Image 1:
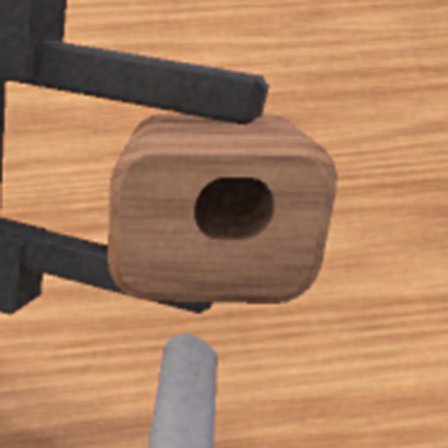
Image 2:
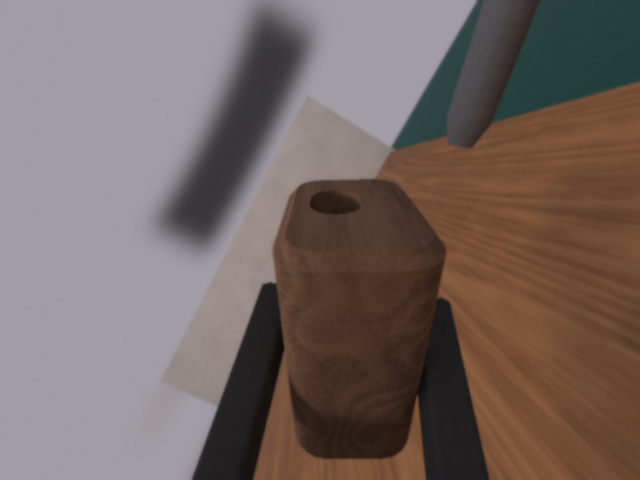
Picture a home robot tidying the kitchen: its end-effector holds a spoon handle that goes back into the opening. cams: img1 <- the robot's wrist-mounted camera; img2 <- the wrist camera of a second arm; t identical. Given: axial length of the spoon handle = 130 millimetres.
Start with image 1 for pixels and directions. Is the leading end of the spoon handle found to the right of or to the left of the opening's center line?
Left

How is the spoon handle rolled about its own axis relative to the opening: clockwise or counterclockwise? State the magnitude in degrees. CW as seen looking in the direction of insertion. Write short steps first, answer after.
Across its leading end, its midline runs from (176, 338) to (206, 352)
Matched to the opening, that would run from (174, 344) to (208, 346)
So it's rolled about 24° clockwise
Final answer: 24 degrees clockwise

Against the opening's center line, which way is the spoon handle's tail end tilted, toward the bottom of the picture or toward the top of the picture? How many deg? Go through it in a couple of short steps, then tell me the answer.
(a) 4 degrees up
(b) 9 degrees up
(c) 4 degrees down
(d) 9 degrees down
Leading end at (191, 345)
20 mm back along its center line: (185, 404)
If it were straight, that would be at (192, 388)
The difference has a component of 16.4 px toward the bottom of the picture
At about 5.54 px/mm, that's 16.4 / 5.54 = 3.0 mm
Its tail end leans asin(3.0 / 20) = 9° that way, so its leading end points toward the top of the picture
Final answer: d

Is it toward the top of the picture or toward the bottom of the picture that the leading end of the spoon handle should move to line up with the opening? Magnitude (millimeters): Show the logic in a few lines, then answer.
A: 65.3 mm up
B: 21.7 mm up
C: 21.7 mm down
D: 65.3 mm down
Leading end at (191, 345), opening at (233, 209)
Gap along the axis ≈ 12.3 mm
Pushed straight in, it lands at (191, 323)
Its miss has a component of 115.8 px toward the bottom of the picture
Scale that way ≈ 5.33 px/mm
Offset = 115.8 / 5.33 = 21.7 mm
Final answer: B

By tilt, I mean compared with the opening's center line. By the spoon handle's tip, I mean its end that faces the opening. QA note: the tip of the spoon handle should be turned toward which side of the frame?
Left

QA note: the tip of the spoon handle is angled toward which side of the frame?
Right
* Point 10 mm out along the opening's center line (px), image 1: (237, 221)
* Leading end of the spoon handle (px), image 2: (459, 143)
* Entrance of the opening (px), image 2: (335, 201)
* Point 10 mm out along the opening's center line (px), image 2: (335, 153)
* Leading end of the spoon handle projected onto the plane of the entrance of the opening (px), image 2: (447, 209)
